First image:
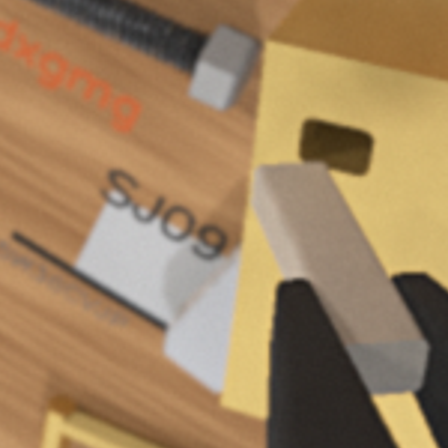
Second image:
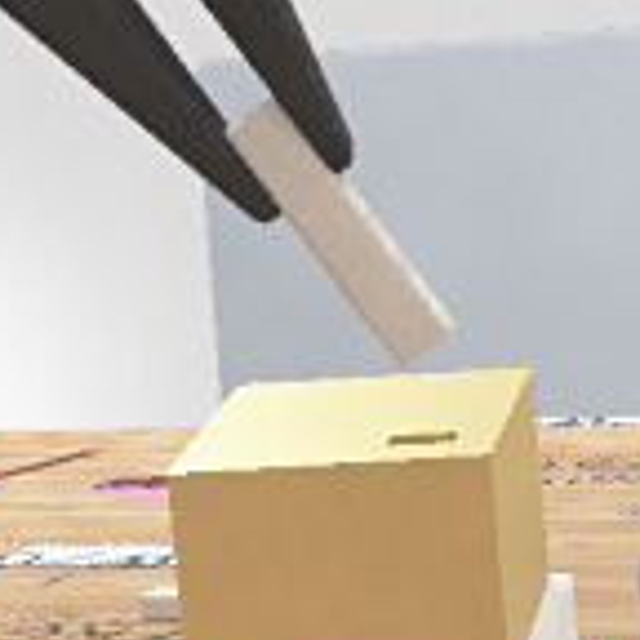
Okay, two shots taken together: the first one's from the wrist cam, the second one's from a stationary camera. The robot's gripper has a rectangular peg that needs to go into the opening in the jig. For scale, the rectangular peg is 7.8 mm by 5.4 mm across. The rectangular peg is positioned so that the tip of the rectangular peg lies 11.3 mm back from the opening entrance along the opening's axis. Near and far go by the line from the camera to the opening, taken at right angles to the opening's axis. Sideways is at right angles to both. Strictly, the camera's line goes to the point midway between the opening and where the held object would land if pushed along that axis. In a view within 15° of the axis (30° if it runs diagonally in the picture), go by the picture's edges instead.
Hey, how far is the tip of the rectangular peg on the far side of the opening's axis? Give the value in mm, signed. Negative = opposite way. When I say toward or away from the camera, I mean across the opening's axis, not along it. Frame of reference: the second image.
-1

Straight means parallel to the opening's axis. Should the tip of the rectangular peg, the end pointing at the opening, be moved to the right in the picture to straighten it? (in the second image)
No

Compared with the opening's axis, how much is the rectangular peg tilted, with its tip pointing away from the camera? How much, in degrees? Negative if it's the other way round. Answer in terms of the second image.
3

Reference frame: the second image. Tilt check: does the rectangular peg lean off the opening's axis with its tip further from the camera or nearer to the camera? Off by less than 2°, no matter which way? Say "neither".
Further
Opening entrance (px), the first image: x=335, y=147
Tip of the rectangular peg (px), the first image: x=289, y=186
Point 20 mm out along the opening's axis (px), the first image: x=277, y=239
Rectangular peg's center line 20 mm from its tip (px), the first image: x=337, y=282
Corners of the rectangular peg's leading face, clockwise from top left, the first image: x=254, y=164, x=328, y=161, x=323, y=207, x=250, y=210
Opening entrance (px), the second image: x=421, y=438
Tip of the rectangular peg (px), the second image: x=427, y=345
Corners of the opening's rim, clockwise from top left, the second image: x=389, y=435, x=459, y=431, x=454, y=442, x=383, y=446
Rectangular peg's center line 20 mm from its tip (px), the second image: x=326, y=212
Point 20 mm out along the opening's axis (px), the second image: x=406, y=273
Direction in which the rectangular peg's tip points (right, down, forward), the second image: [0.60, 0.79, 0.11]
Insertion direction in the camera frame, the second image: [0.09, 0.99, 0.10]
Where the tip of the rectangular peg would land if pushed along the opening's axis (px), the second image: x=435, y=439
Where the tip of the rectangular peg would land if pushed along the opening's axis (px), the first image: x=321, y=137
